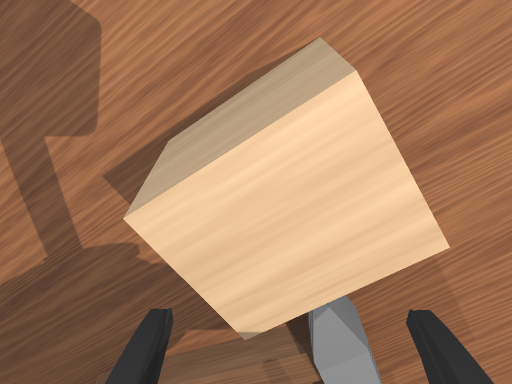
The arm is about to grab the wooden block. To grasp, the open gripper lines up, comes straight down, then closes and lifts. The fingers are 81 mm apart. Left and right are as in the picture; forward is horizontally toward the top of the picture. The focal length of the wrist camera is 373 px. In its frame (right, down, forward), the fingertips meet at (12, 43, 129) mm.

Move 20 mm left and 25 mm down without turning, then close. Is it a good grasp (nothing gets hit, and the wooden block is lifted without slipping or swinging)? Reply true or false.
false

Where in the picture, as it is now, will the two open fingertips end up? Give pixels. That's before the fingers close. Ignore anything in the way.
(136, 266) and (336, 267)

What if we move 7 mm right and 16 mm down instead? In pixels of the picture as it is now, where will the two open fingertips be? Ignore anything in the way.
(199, 281) and (410, 282)

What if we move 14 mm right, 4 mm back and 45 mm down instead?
(225, 245) and (403, 246)

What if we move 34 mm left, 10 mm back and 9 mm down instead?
(92, 314) and (305, 315)
